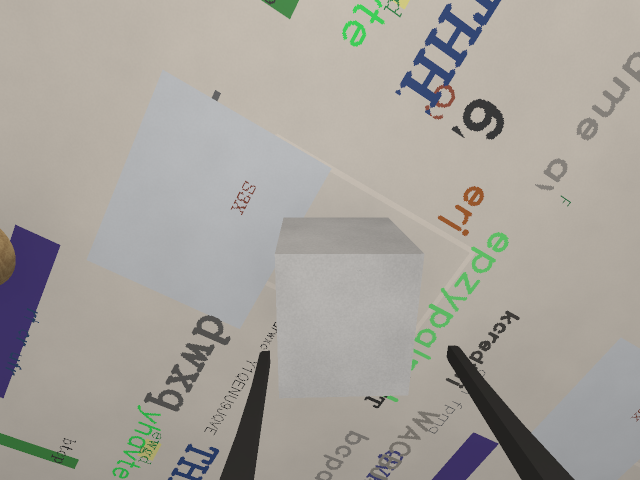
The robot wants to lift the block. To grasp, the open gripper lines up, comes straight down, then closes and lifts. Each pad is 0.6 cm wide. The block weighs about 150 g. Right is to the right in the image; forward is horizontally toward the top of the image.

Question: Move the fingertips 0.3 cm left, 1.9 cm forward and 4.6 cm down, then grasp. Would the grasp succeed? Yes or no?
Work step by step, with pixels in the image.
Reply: Open fingertips: (271, 256) and (405, 253)
Their height above the table: 1.8 cm
Way in: clear.
The fingers overlap it by 3.4 cm from their tips.
Width at the pads: 5.1 cm
Once gripped, the pads press on it head-on.
Weight: about 150 g
Center of mass: (339, 297), 1.8 cm horizontally from the middle of where it's gripped
The pads can hold that.
Answer: Yes

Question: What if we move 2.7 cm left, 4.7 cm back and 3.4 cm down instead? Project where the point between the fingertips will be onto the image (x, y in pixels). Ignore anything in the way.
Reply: (288, 392)

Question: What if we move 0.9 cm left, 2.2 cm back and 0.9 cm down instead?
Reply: (330, 388)
